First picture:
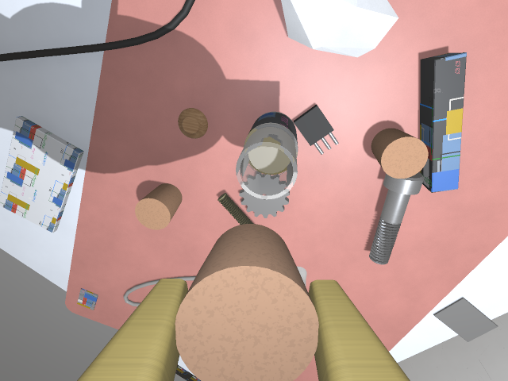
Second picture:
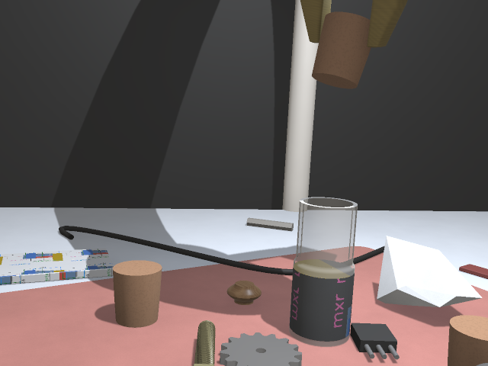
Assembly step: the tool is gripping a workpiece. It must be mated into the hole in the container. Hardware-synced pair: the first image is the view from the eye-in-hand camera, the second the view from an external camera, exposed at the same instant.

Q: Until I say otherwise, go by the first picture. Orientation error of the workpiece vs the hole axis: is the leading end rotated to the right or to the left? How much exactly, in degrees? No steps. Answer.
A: left, 3 degrees
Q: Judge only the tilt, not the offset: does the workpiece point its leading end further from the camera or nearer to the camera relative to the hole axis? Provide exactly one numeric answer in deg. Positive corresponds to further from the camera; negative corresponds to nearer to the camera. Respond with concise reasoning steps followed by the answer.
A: If it were straight, the workpiece would be seen about 41° from end-on
It's seen about 25° from end-on
Its rear end leans 41 - 25 = 16° nearer to the camera, so its leading end points further from the camera
=> 16
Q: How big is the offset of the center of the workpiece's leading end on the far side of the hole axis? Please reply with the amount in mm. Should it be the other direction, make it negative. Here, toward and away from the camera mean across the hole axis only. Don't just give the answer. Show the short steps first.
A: The first picture: leading end at [250, 262], hole at [266, 171]
The second picture: leading end at [334, 81], hole at [328, 202]
Let g be the gap along the axis, d the offset away from the first picture's camera, and s the offset to the right in the first picture
s ≈ 0.7 mm
In the first picture it looks 35.1 mm out along the axis: 0.38 g + 0.93 d = 35.1
In the second picture it looks 80.3 mm out along the axis: 0.98 g - 0.15 d - 0.11 s = 80.3
Solving: g = 82.6 mm, d = 4.0 mm
=> 4.0
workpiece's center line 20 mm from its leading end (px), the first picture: [249, 290]
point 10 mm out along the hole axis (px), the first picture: [265, 178]
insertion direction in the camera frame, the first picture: [0.10, -0.42, 0.90]
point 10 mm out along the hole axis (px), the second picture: [329, 188]
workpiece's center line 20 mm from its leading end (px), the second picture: [342, 51]
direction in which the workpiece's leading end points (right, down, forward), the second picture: [-0.28, 0.96, 0.01]
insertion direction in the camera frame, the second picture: [-0.04, 0.99, 0.16]
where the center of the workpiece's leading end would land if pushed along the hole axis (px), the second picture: [325, 203]
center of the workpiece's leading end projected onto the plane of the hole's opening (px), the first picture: [266, 178]
